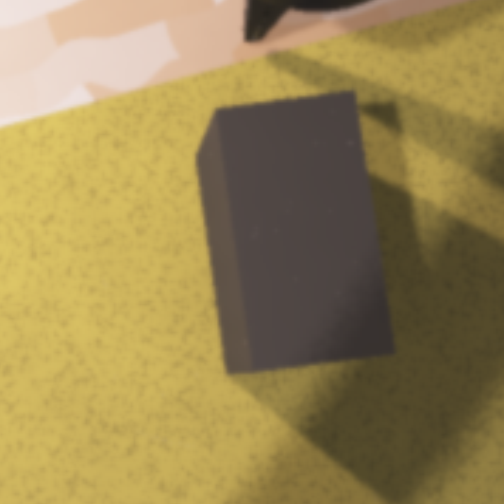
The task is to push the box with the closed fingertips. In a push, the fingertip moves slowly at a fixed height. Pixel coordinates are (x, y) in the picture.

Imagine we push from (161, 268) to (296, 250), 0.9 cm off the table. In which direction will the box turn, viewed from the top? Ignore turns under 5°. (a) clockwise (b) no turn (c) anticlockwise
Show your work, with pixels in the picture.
In the picture, it goes mostly right.
The center of mass is at (284, 244). Projected to the push's height, it's at (272, 254).
The push's line passes through the center of mass.
Pushing right, through the center of mass, slides it with almost no turn.
Answer: b
